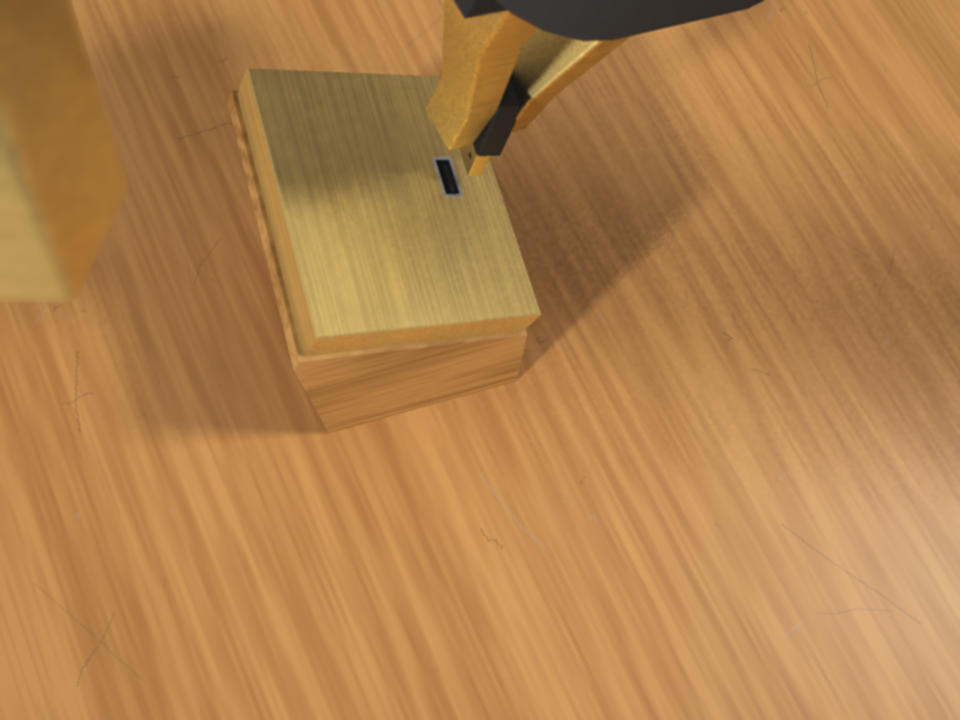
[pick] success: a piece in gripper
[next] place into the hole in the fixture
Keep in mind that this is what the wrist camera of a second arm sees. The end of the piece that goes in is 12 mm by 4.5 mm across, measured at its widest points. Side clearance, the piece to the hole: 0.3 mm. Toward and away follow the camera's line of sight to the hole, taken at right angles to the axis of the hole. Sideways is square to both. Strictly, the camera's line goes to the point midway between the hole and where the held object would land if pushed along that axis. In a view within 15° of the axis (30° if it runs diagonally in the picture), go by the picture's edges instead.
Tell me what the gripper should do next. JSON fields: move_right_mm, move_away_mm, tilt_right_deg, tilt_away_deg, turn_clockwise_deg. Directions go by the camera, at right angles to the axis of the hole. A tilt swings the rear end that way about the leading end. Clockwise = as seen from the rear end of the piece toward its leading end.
{"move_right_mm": -2.4, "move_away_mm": -3.4, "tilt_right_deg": 9, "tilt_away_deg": 0, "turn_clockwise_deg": -4}
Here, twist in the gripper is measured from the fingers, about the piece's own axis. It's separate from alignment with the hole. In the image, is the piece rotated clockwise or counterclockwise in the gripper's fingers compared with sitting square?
clockwise
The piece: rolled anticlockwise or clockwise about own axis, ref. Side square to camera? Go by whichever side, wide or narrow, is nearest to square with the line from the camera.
Anticlockwise
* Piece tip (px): (469, 160)
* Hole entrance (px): (447, 176)
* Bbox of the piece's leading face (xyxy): [457, 145, 481, 176]
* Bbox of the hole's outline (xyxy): [435, 159, 460, 194]
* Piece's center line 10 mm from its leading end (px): (478, 138)
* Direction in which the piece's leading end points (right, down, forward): [-0.29, 0.47, 0.84]
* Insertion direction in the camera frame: [-0.43, 0.38, 0.82]
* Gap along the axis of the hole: 8.2 mm
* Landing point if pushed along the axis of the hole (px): (458, 175)
